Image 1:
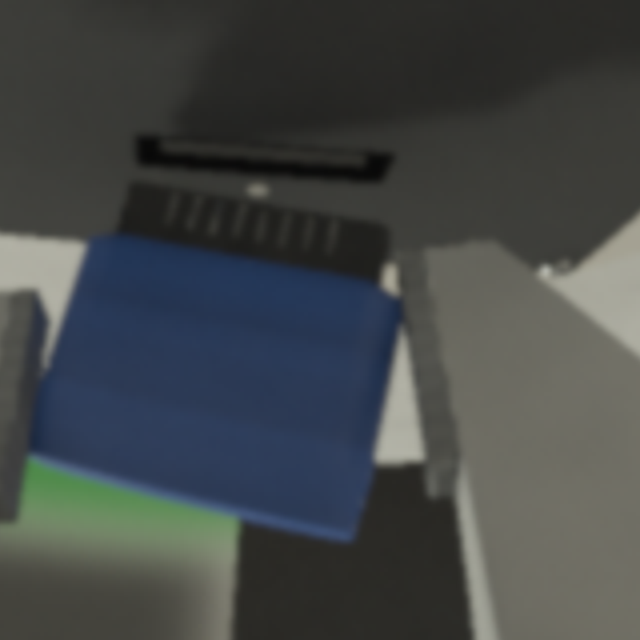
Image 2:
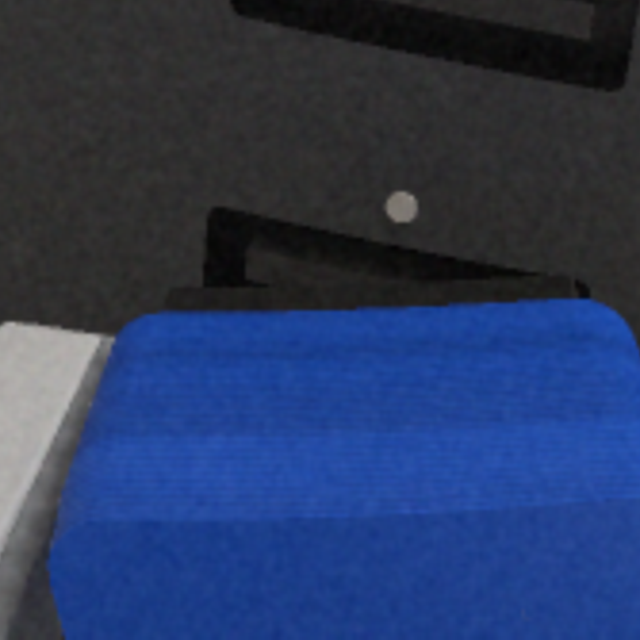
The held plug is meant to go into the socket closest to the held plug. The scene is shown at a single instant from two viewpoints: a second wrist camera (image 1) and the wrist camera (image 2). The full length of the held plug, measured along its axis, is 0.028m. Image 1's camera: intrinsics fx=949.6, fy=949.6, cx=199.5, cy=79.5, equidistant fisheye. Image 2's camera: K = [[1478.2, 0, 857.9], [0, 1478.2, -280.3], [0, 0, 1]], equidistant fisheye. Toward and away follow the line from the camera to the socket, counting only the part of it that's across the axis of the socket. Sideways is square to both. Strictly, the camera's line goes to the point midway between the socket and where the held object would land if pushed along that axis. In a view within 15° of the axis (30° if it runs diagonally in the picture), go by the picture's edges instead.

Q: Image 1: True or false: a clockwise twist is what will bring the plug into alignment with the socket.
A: True

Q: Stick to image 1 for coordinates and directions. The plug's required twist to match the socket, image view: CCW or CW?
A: CW

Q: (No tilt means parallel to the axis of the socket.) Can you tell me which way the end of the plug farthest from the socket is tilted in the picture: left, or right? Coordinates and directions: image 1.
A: Left

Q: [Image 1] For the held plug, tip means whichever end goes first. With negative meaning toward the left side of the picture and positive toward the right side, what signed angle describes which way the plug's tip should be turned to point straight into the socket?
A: -10.7°

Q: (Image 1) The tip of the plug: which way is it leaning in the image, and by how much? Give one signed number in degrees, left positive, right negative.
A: -10.7°
